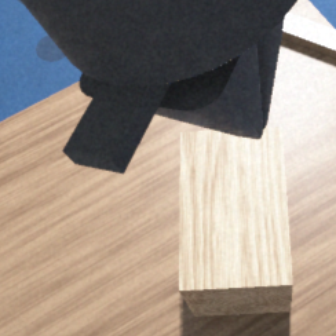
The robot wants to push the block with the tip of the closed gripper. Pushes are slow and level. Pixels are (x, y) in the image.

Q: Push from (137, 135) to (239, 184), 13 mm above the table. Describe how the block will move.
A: It slides, and turns clockwise by about 25° (seen from above).
